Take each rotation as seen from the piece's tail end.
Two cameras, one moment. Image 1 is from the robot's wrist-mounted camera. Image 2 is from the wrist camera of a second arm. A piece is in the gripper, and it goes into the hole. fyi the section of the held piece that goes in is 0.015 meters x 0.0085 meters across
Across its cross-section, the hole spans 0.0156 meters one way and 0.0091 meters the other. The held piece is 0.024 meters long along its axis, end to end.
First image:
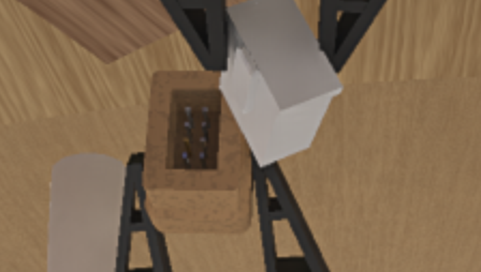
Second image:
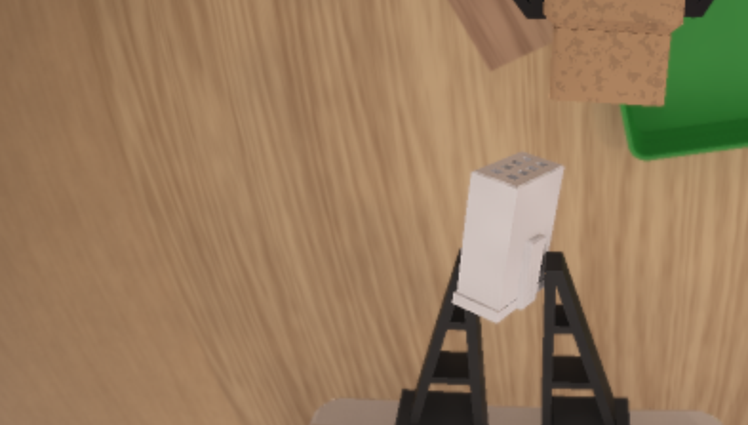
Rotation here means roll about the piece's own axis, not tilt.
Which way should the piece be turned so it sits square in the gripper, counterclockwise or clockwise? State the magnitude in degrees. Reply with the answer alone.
clockwise, 28°
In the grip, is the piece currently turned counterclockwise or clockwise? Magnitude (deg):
counterclockwise, 28°
